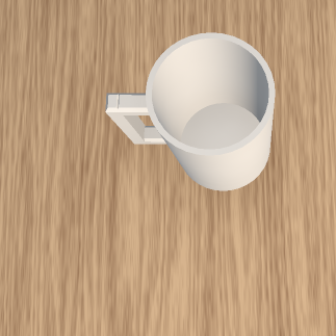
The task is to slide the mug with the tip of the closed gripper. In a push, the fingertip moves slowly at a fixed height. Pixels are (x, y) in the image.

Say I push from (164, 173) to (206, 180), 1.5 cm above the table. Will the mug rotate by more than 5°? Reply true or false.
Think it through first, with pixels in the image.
In the image, it goes mostly right.
The center of mass is at (209, 126). Projected to the push's height, it's at (213, 138).
The push's line passes below the center of mass.
Pushing right, below the center of mass, turns it counterclockwise.
Answer: true
